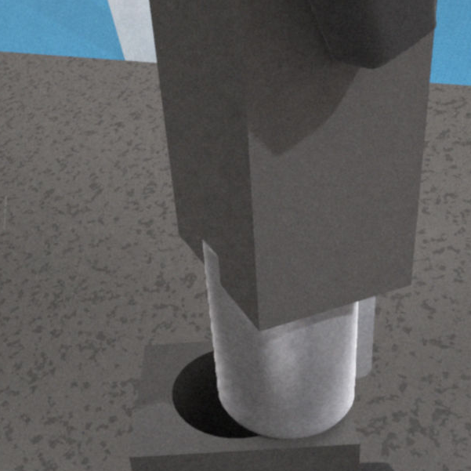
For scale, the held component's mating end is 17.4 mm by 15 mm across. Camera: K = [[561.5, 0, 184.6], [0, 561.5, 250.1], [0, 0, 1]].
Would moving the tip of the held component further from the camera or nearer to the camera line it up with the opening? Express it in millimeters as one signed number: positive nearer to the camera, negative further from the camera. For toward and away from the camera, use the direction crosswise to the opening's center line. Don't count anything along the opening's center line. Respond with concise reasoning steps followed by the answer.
Tip at [284, 390], opening at [237, 387]
Gap along the axis ≈ 0.2 mm
Pushed straight in, it lands at [285, 391]
Its miss has a component of 4.9 px nearer to the camera
Scale that way ≈ 6.08 px/mm
Offset = 4.9 / 6.08 = 0.8 mm
Final answer: -0.8
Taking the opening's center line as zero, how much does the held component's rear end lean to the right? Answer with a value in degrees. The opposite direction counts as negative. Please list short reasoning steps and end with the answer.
Tip at [284, 390]
30 mm back along its center line: [276, 128]
If it were straight, that would be at [276, 128]
The difference has a component of 0.0 px to the left
At about 11.58 px/mm, that's 0.0 / 11.58 = 0.0 mm
Its rear end leans asin(0.0 / 30) = 0° that way
Final answer: 0
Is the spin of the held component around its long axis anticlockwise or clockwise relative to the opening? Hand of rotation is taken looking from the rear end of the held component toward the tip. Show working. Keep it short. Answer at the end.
Across its tip, its midline runs from [217, 413] to [348, 368]
Matched to the opening, that would run from [211, 395] to [359, 385]
So it's rolled about 21° anticlockwise
Final answer: anticlockwise
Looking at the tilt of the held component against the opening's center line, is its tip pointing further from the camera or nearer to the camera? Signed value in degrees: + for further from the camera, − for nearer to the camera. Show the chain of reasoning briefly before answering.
Tip at [284, 390]
30 mm back along its center line: [276, 128]
If it were straight, that would be at [276, 128]
The difference has a component of 0.0 px nearer to the camera
At about 3.31 px/mm, that's 0.0 / 3.31 = 0.0 mm
Its rear end leans asin(0.0 / 30) = 0° that way
Final answer: 0
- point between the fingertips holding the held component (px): [284, 34]
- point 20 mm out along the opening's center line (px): [224, 232]
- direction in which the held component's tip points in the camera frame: [0.11, 0.88, 0.46]
